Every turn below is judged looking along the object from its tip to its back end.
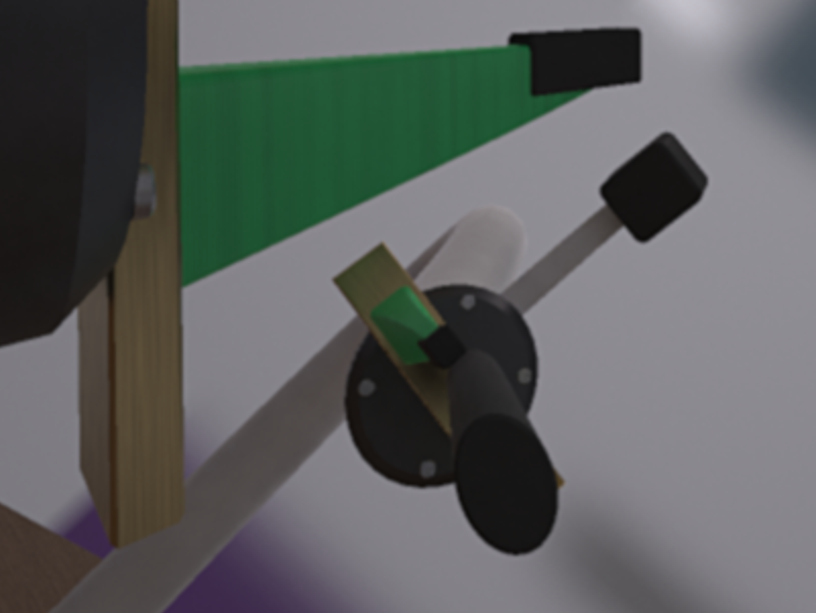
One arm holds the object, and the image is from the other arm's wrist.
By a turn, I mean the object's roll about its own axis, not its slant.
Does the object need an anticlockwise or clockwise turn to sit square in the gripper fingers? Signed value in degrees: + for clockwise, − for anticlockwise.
-9.0

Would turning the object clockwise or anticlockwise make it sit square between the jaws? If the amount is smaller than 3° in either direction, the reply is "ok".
anticlockwise
